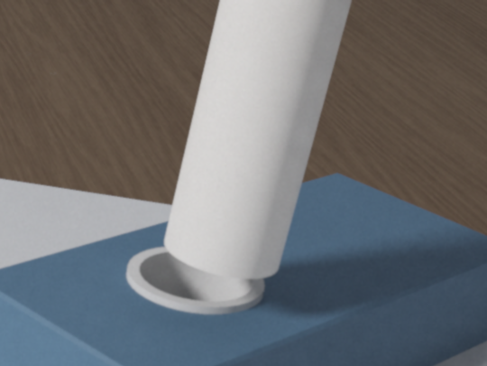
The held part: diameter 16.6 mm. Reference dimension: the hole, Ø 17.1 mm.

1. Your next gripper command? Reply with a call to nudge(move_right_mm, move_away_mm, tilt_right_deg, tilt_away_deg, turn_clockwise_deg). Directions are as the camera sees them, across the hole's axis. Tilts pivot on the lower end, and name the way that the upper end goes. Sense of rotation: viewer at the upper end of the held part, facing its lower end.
nudge(-3.1, 6.3, -5, -3, 0)
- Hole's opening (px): (196, 275)
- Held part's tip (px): (221, 253)
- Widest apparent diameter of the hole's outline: 114 px
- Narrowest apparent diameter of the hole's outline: 48 px
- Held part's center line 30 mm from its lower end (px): (273, 48)
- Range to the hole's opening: 20.1 cm
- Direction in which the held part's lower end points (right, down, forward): [-0.19, 0.89, 0.42]
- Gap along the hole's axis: 6.9 mm
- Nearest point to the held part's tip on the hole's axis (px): (202, 233)
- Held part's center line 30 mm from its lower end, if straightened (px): (255, 47)
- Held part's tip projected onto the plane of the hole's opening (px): (214, 296)
